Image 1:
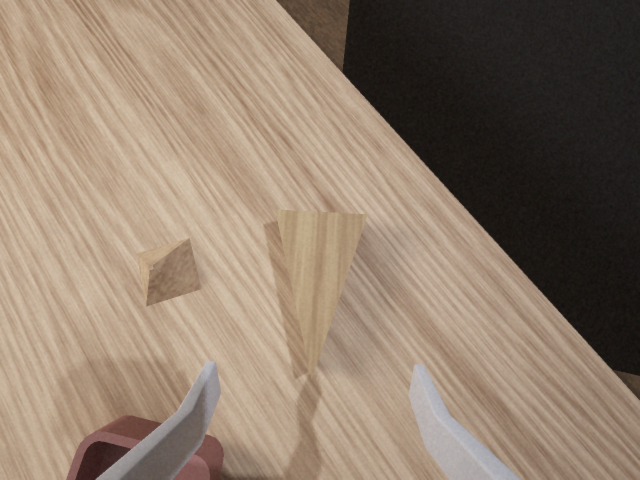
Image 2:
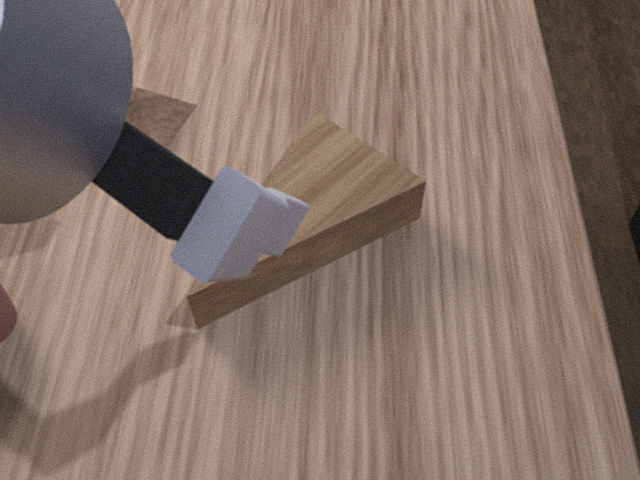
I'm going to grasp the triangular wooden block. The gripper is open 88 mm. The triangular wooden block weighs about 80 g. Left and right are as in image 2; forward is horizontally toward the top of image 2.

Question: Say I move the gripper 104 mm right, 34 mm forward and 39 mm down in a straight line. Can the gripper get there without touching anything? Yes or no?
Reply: Yes
